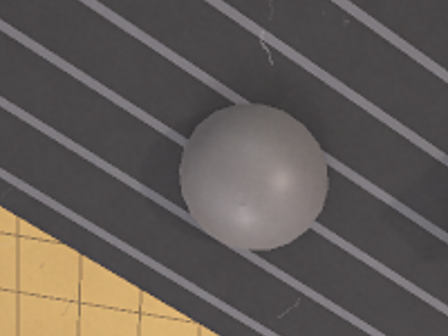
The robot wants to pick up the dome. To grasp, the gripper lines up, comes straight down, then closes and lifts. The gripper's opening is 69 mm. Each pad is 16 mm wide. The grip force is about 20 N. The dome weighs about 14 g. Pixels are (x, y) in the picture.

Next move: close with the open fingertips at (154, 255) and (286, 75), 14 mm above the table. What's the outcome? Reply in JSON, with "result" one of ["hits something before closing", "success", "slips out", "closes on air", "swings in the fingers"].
{"result": "slips out"}
